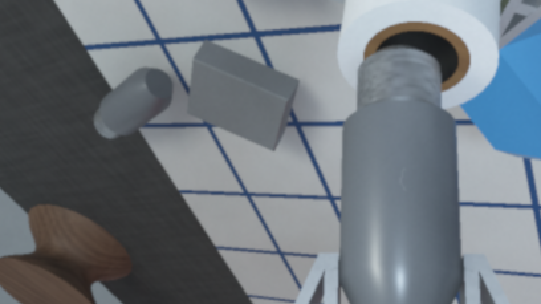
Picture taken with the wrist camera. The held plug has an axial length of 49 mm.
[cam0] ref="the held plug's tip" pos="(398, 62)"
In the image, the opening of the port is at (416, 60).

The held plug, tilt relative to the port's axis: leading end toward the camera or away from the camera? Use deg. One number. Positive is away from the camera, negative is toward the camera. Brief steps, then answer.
If it were straight, the held plug would be seen about 47° from end-on
It's seen about 56° from end-on
Its tail end leans 56 - 47 = 9° away from the camera, so its leading end points toward the camera
So: -9

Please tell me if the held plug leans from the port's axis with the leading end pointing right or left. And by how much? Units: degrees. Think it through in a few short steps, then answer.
Leading end at (398, 62)
30 mm back along its center line: (399, 213)
If it were straight, that would be at (382, 199)
The difference has a component of 18.8 px right
At about 6.03 px/mm, that's 18.8 / 6.03 = 3.1 mm
Its tail end leans asin(3.1 / 30) = 6° that way, so its leading end points left
So: Left, 6°
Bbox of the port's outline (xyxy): [374, 30, 459, 88]
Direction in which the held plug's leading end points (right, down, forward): [0.04, -0.93, 0.36]
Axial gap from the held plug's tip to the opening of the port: 1.1 mm
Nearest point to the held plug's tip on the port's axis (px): (415, 65)
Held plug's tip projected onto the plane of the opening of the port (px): (399, 57)
